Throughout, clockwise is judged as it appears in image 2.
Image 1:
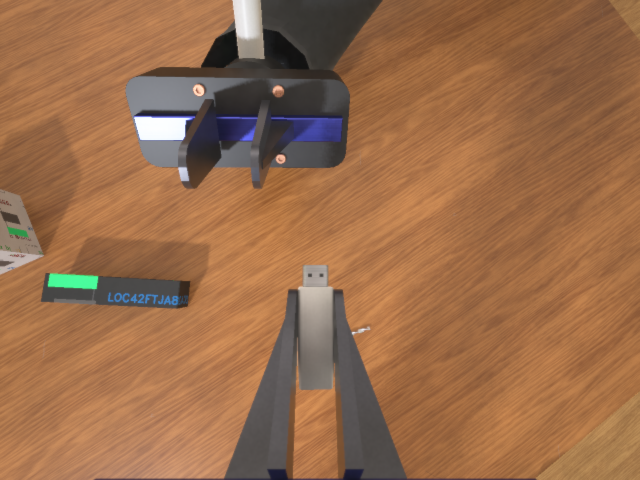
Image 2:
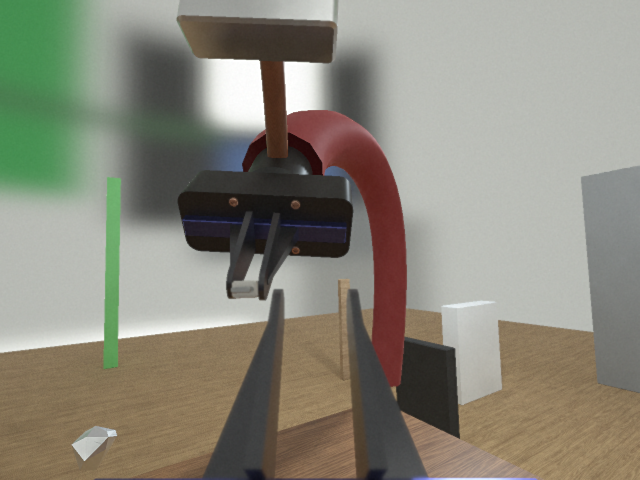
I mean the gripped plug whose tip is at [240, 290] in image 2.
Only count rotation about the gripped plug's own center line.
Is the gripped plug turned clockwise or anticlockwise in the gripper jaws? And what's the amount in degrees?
4.2 degrees anticlockwise
